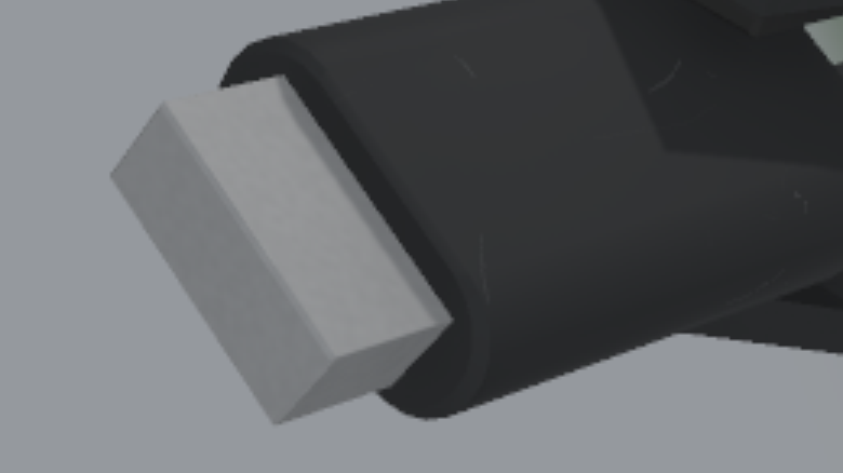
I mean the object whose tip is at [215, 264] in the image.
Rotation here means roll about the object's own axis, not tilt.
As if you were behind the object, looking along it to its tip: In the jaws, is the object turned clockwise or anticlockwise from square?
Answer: Anticlockwise

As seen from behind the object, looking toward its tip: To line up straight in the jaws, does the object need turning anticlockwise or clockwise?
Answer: Clockwise

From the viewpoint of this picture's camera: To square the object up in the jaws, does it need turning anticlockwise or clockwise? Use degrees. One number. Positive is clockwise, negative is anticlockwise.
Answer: -23
